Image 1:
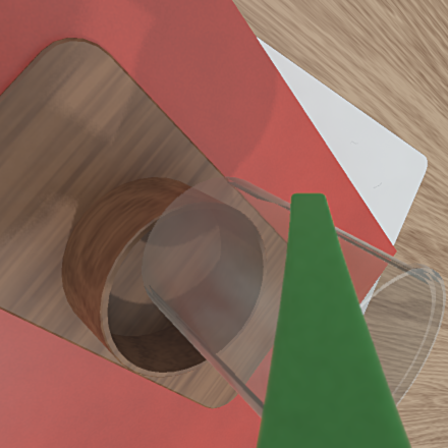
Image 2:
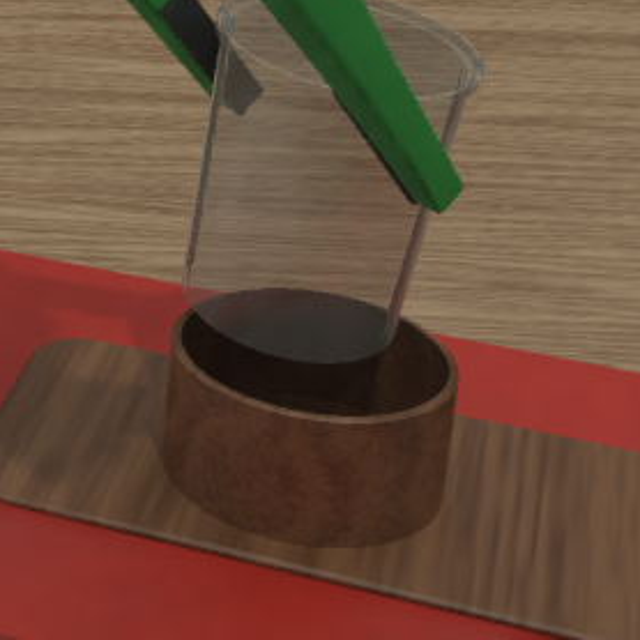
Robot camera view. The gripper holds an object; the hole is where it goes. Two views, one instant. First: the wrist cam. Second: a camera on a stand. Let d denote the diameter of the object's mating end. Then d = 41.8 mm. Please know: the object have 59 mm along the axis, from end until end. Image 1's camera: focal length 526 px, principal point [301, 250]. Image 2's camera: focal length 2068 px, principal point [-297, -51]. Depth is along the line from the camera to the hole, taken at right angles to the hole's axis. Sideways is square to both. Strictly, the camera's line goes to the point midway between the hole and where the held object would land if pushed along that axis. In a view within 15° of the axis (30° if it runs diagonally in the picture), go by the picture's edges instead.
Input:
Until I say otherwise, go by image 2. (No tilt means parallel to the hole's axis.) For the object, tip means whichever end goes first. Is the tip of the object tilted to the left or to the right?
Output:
The tip is tilted to the left.

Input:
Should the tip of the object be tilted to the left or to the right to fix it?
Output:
The tip should be tilted to the right.

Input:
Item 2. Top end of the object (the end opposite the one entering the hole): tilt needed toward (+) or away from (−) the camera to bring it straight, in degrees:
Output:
-3.9°

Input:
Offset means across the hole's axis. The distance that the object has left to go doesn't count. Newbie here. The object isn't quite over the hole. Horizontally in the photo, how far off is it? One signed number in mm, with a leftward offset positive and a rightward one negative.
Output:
+5.8 mm

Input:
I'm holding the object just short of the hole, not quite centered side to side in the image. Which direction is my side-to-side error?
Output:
Leftward.

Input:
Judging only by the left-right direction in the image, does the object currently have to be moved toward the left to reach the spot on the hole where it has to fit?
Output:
No

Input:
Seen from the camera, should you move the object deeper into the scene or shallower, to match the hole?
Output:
Shallower

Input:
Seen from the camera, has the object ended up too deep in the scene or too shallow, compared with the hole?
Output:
Too deep

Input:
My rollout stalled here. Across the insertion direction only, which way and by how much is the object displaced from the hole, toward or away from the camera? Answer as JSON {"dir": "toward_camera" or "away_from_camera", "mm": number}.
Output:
{"dir": "away_from_camera", "mm": 13.2}
